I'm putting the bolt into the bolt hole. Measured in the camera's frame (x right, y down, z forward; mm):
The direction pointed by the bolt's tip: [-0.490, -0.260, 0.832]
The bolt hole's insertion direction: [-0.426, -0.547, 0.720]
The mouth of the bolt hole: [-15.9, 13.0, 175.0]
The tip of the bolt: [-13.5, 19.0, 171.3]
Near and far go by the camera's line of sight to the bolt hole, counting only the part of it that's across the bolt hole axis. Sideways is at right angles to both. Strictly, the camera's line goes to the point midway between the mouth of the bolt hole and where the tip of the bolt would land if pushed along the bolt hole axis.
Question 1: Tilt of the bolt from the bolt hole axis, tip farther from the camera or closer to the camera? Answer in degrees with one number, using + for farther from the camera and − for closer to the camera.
15
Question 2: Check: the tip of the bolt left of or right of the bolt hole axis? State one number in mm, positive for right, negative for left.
-1
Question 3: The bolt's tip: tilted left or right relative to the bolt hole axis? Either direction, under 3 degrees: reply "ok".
Left
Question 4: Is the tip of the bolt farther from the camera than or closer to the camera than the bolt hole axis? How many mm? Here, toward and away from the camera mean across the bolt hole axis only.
Farther, 2 mm
